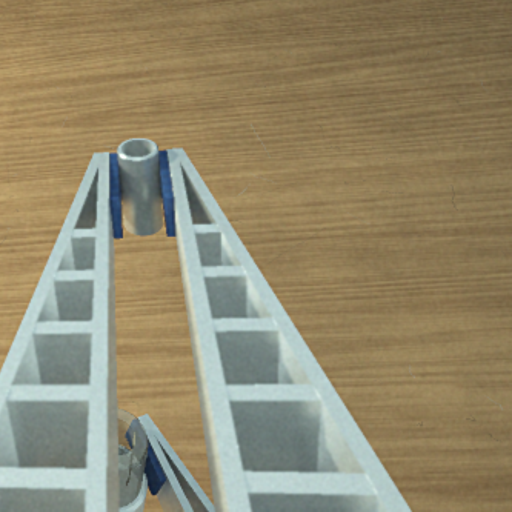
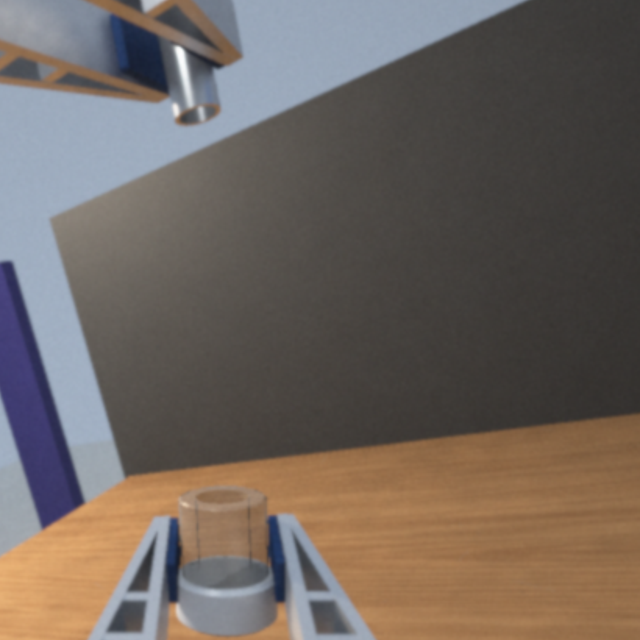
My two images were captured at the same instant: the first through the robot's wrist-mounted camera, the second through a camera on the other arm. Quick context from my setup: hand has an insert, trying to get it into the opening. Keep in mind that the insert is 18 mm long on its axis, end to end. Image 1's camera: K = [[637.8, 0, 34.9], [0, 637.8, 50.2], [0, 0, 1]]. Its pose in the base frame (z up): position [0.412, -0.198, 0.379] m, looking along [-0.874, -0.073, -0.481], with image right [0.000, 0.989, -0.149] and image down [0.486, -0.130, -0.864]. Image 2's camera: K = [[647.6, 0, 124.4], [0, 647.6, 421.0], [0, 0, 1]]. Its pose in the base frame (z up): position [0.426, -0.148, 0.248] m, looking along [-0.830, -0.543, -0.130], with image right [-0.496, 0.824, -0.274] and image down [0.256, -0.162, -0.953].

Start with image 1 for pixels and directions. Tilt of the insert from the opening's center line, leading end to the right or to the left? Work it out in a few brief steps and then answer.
Leading end at (143, 223)
10 mm back along its center line: (140, 182)
If it were straight, that would be at (148, 182)
The difference has a component of 8.5 px to the left
At about 5.03 px/mm, that's 8.5 / 5.03 = 1.7 mm
Its rear end leans asin(1.7 / 10) = 10° that way, so its leading end points to the right
=> Right
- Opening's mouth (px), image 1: (115, 436)
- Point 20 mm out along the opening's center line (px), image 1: (122, 379)
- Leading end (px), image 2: (197, 115)
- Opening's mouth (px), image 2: (222, 496)
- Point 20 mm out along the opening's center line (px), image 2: (217, 392)
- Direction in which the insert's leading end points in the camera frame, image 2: [0.20, 0.98, 0.04]
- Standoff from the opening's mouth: 68.5 mm
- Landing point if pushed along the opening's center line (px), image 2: (214, 499)
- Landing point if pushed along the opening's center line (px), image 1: (114, 444)
